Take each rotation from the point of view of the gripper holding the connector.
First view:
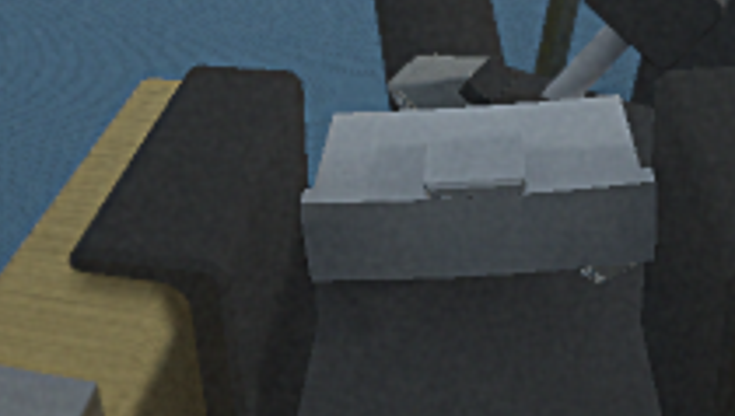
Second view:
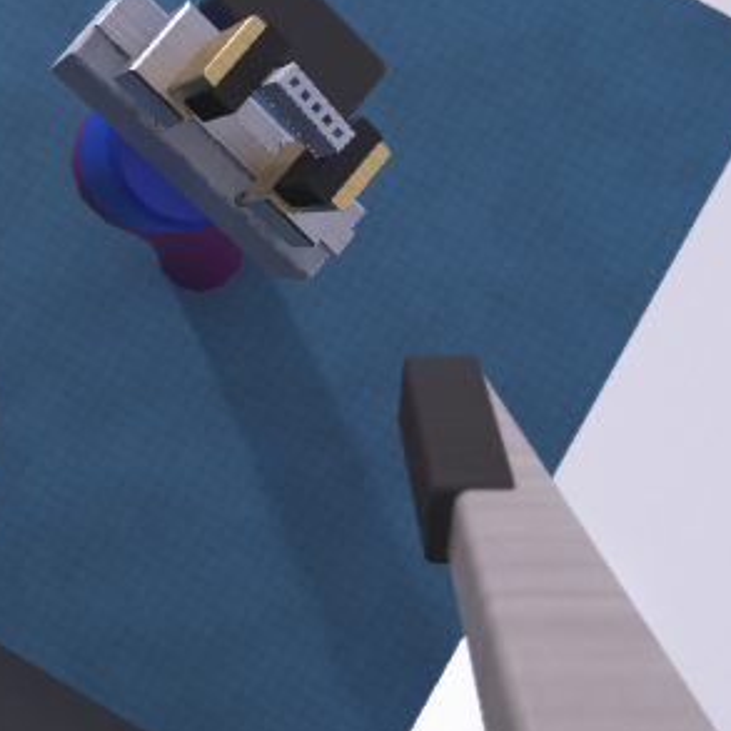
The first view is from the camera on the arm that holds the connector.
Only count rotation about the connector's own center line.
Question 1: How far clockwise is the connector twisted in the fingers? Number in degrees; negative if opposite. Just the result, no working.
-4
